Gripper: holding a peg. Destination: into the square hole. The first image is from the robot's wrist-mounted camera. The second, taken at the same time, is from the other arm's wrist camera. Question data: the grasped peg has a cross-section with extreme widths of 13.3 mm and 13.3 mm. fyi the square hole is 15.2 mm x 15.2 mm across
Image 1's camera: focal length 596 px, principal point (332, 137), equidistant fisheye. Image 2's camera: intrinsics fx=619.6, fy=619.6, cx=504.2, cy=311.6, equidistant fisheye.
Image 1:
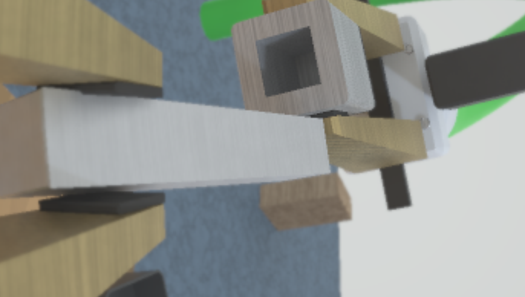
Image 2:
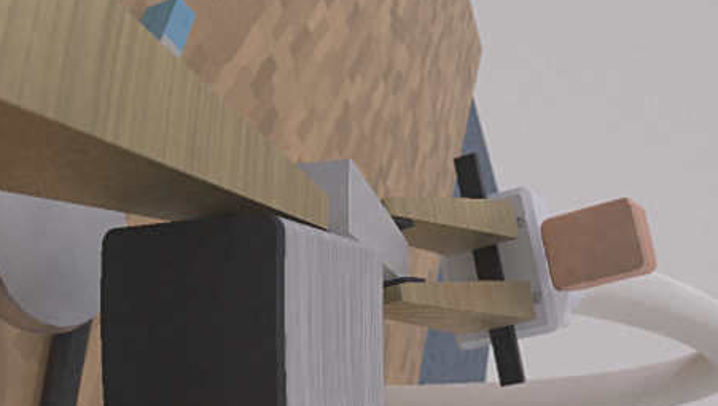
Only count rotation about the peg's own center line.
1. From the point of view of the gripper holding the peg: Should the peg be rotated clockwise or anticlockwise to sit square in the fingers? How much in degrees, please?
Clockwise, 10°

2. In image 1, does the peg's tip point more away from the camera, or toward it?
Away

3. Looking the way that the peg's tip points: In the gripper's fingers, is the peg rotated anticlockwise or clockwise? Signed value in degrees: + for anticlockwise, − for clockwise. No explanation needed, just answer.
10
